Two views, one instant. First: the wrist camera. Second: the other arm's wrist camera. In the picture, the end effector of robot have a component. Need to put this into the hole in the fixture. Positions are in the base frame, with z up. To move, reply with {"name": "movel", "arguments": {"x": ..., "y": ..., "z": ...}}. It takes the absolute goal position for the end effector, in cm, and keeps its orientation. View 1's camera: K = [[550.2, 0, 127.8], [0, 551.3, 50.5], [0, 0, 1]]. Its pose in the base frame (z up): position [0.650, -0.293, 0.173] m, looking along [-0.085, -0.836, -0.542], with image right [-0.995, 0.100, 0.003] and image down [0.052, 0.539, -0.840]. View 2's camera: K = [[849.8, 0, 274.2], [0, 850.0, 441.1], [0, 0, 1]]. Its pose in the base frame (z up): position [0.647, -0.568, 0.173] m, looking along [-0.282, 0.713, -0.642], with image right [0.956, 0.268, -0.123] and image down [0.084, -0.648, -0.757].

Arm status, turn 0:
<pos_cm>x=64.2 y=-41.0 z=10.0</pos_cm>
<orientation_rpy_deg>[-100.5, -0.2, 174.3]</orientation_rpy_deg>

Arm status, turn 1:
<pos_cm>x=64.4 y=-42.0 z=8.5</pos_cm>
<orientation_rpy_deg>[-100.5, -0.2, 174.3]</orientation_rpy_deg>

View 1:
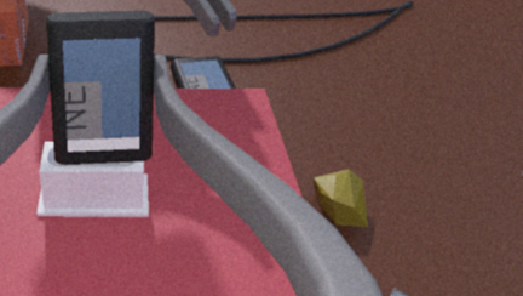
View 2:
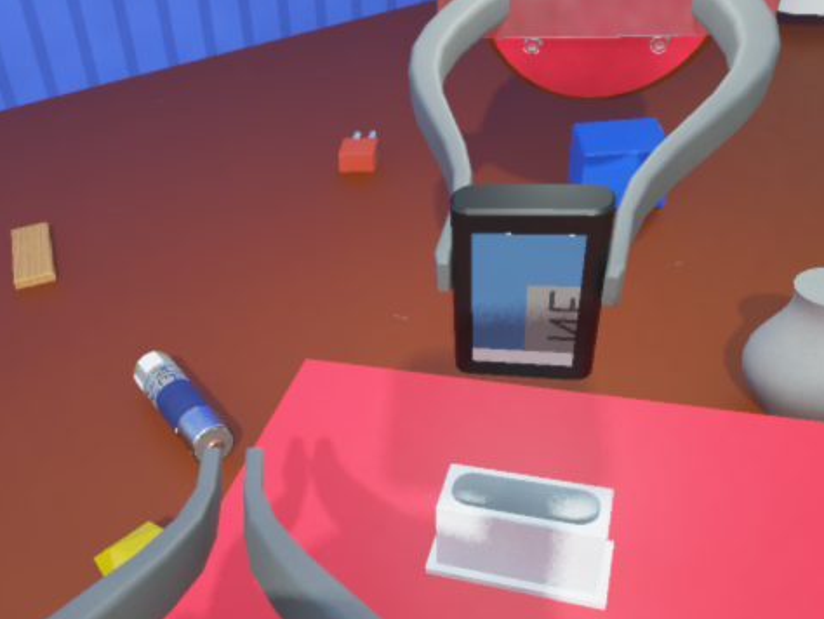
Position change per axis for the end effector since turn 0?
x=0.2 y=-1.0 z=-1.5
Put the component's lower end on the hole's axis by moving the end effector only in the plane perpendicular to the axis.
{"name": "movel", "arguments": {"x": 64.7, "y": -44.1, "z": 8.5}}
